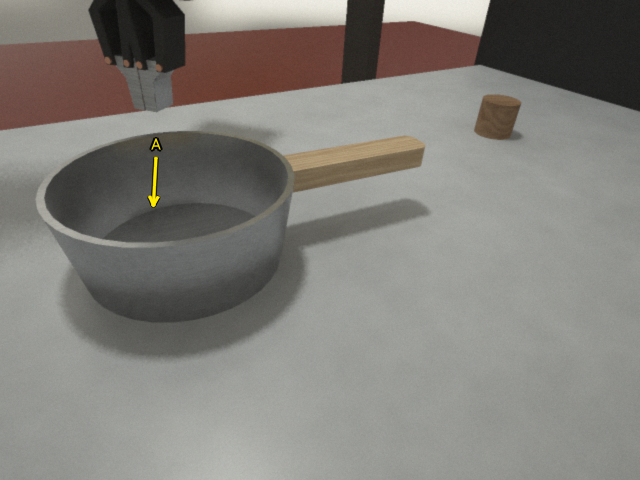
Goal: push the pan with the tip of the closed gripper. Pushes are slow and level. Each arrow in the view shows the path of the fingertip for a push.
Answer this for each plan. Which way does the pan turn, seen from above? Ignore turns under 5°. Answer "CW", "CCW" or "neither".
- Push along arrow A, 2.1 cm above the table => CCW
